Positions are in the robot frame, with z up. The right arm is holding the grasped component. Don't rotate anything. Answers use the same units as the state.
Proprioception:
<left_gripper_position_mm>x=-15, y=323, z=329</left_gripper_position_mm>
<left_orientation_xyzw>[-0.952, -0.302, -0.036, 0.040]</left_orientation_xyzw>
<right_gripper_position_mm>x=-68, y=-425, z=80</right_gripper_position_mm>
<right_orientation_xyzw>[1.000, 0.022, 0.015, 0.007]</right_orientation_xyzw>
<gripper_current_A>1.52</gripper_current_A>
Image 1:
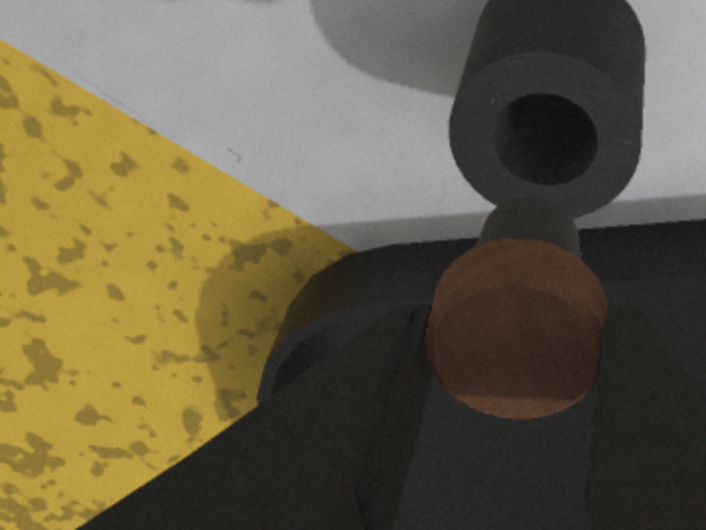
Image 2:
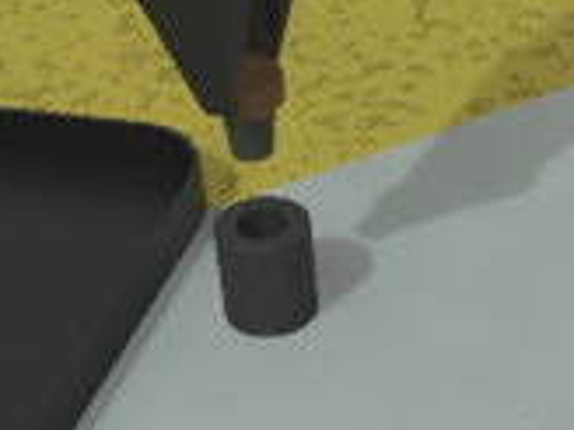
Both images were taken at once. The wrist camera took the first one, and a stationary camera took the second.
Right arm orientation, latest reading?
[1.000, 0.022, 0.015, 0.007]

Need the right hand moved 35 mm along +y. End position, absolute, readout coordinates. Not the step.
x=-68, y=-390, z=80

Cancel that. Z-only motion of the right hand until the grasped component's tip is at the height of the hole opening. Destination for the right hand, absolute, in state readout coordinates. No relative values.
x=-68, y=-425, z=53
